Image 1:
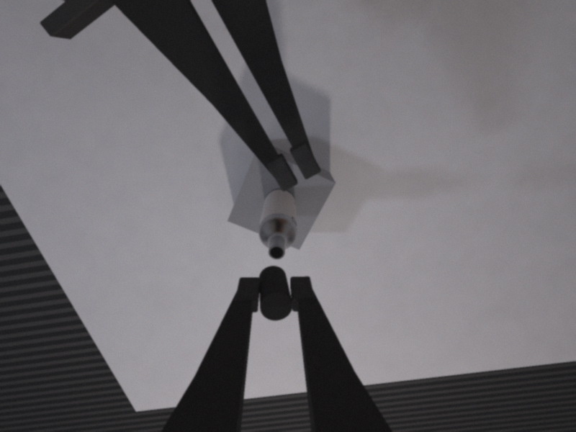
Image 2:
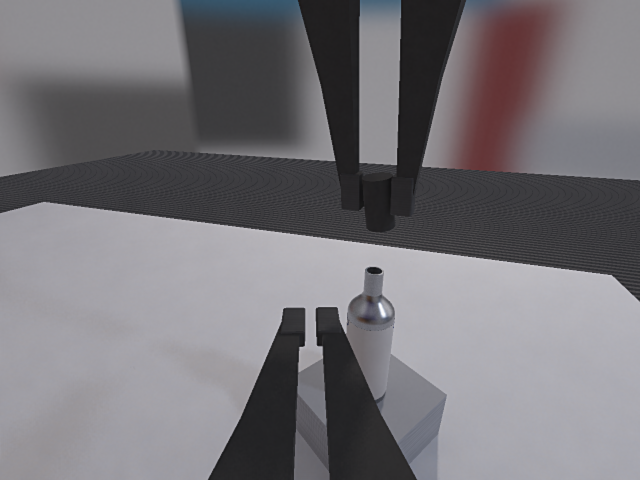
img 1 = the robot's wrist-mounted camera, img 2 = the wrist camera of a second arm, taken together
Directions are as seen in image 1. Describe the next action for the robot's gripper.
Swing the held lid's tail end 6 degrees left and 7 degrees away from the camera, pivoting on its leading end. Move the held lid 1 mm right. Then push it straight on.
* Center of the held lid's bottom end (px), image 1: [272, 277]
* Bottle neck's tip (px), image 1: [276, 252]
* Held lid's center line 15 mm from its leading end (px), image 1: [274, 293]
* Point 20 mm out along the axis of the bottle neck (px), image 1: [275, 271]
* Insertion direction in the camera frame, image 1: [0.00, -0.40, 0.92]
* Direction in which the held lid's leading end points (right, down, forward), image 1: [-0.12, -0.30, 0.95]
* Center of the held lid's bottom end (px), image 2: [380, 226]
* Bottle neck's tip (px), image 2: [374, 270]
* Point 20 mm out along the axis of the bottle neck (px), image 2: [377, 235]
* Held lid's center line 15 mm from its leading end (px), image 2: [378, 197]
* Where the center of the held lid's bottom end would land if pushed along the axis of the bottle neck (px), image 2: [376, 271]
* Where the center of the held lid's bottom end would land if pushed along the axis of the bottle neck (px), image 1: [274, 252]
